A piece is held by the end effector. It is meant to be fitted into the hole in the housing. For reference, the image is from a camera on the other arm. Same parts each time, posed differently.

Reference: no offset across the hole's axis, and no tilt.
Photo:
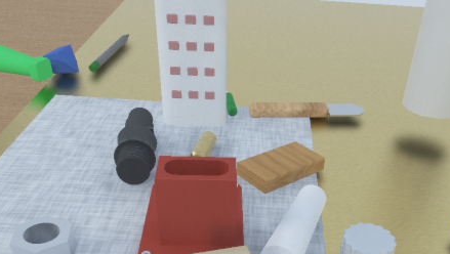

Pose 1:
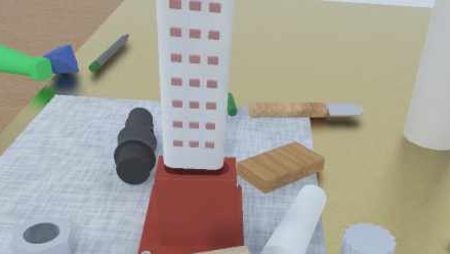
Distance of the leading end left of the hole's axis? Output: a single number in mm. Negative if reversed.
1

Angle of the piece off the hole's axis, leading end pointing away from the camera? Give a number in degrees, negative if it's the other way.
10

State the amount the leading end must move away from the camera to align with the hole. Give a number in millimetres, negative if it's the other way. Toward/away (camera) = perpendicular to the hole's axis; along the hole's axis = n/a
3

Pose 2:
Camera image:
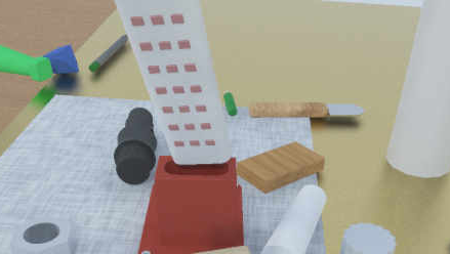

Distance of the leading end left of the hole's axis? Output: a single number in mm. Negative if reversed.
-3

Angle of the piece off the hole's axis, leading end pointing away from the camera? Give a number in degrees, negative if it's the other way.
19

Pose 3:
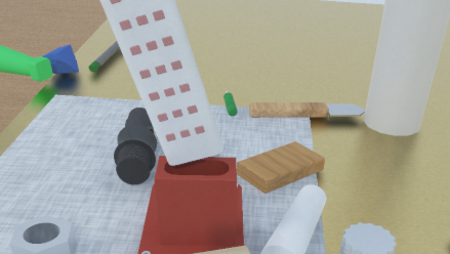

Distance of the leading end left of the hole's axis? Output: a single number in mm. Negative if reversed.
0

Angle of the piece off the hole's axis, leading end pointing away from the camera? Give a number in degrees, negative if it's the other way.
-3

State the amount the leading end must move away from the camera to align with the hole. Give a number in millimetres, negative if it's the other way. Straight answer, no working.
-6

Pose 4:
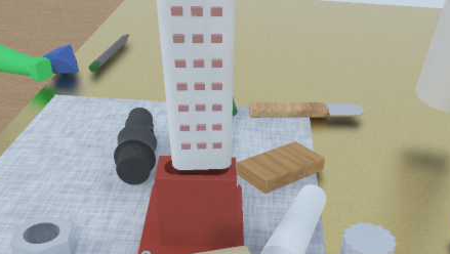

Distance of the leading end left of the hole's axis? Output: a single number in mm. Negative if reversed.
-3

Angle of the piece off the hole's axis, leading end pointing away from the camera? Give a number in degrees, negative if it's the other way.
11

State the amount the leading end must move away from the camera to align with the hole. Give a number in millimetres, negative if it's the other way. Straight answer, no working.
1

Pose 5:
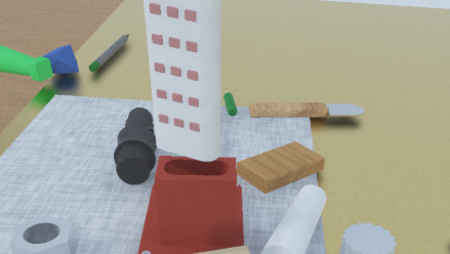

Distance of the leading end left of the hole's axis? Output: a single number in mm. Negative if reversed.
4

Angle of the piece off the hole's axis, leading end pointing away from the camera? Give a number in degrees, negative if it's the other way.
0

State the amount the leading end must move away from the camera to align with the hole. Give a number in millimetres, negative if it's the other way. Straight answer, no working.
29

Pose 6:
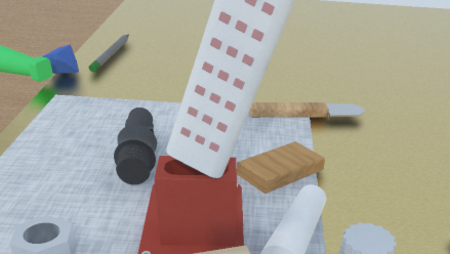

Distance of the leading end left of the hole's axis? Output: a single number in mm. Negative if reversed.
1

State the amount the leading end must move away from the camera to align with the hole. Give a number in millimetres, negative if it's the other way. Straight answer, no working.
10

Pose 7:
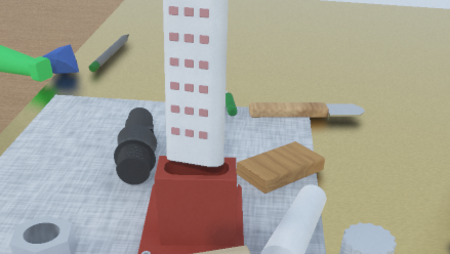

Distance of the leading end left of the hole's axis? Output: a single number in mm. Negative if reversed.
1

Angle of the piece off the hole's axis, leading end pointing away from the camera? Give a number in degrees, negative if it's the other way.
-13

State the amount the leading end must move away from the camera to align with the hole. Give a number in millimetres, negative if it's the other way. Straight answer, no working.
0
